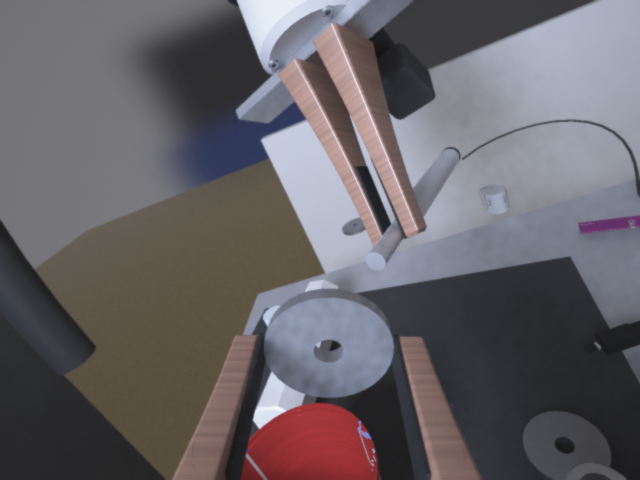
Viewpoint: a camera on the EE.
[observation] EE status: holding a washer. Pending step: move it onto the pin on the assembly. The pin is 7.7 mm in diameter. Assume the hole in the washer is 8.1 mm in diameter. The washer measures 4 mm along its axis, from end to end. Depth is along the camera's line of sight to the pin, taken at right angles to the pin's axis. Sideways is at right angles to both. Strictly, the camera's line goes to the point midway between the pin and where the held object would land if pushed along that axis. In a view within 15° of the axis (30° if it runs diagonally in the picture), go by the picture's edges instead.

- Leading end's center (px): [328, 340]
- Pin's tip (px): [375, 261]
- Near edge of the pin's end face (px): [380, 254]
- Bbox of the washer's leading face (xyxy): [266, 287, 391, 385]
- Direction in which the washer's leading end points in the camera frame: [0.01, -0.42, 0.91]
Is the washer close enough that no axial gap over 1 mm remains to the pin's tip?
No
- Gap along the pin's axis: 43.4 mm
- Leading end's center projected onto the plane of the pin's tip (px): [380, 264]
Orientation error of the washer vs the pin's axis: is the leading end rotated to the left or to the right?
Left
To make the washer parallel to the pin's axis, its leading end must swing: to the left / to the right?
Right
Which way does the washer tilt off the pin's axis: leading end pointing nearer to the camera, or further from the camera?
Further
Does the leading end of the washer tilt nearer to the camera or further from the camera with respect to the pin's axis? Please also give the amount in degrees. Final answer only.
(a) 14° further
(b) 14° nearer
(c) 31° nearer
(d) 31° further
a
